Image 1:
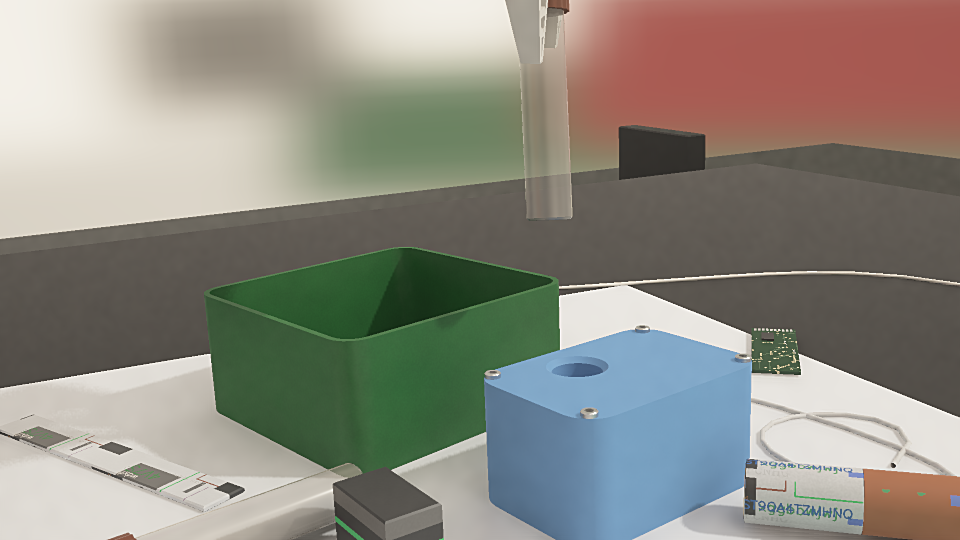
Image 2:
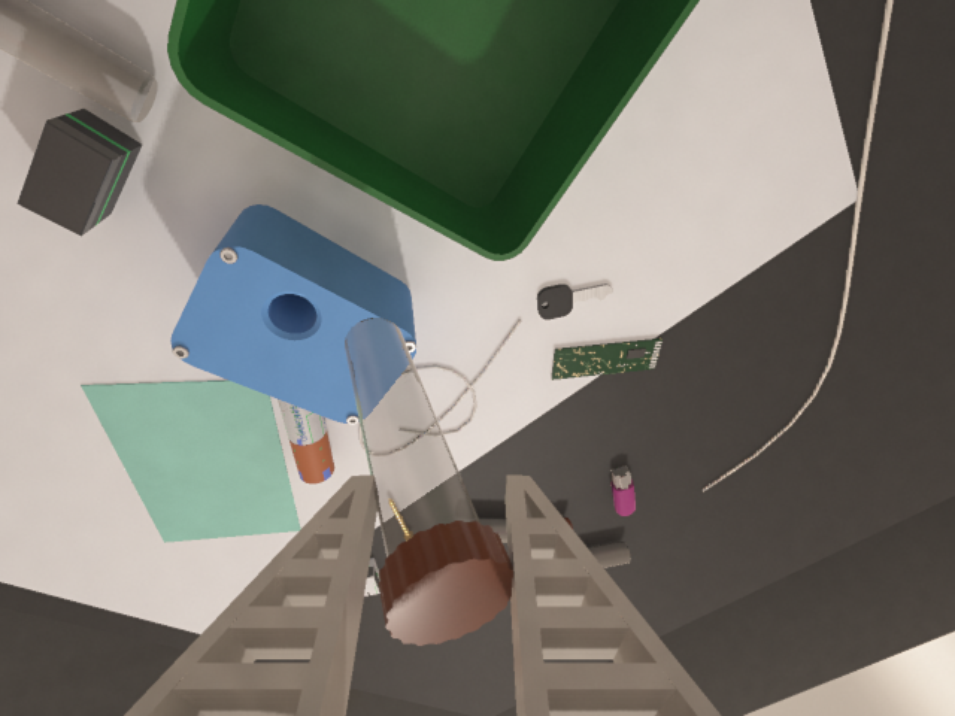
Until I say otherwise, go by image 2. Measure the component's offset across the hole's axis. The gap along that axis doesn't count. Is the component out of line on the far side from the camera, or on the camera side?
On the camera side, 25.7 mm.
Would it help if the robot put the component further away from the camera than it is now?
Yes
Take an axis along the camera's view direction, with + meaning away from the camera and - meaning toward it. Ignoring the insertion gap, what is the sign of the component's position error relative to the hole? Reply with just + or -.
-
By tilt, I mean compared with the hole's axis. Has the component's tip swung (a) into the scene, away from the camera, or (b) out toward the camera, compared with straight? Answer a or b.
a
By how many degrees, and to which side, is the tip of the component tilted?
8° to the left
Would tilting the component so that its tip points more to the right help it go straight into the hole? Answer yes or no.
yes
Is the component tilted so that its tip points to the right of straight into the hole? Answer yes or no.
no
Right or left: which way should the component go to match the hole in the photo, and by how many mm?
Left, 27.8 mm
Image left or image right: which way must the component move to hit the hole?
Image left
